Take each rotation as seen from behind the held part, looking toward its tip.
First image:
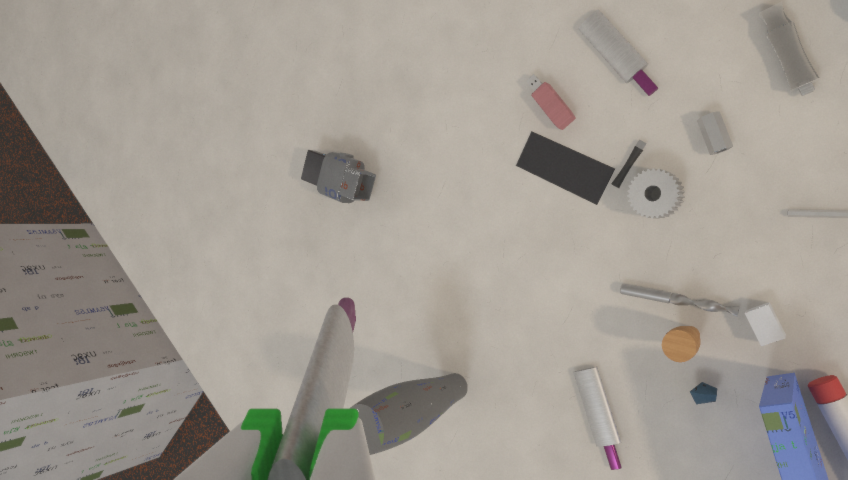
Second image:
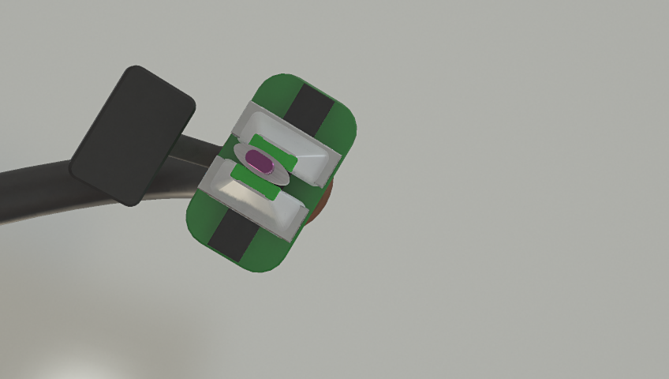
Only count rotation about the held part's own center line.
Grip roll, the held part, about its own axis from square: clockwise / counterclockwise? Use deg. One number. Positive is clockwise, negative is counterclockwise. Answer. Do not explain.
-3
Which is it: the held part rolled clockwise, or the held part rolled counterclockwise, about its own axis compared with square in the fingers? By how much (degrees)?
counterclockwise, 3°
